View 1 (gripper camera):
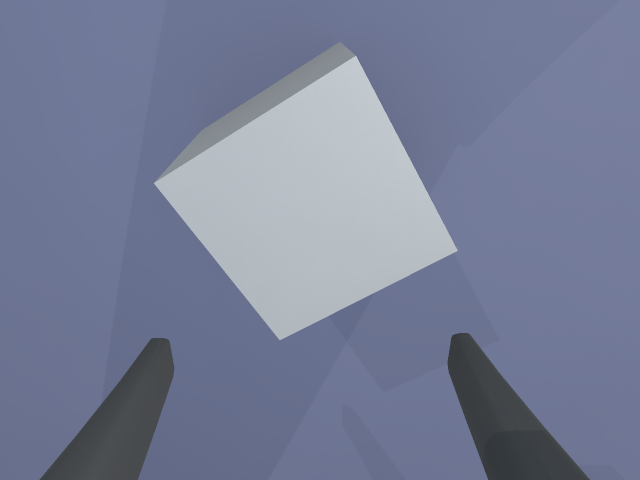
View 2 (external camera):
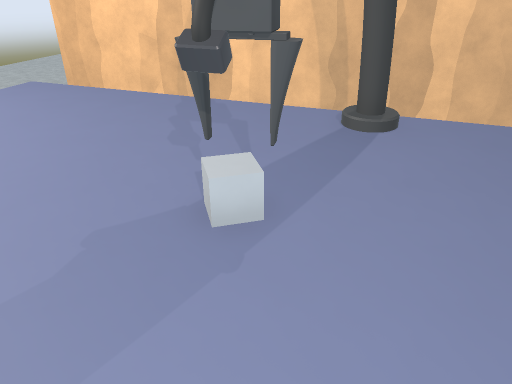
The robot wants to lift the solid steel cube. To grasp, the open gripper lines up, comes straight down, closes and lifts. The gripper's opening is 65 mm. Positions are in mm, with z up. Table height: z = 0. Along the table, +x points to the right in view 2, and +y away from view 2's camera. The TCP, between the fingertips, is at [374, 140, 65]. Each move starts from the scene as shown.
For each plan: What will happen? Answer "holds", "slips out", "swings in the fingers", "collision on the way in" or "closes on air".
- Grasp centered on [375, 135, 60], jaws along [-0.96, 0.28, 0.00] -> closes on air
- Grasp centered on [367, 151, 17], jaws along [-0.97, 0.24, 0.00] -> slips out
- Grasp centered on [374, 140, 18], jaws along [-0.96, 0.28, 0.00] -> slips out
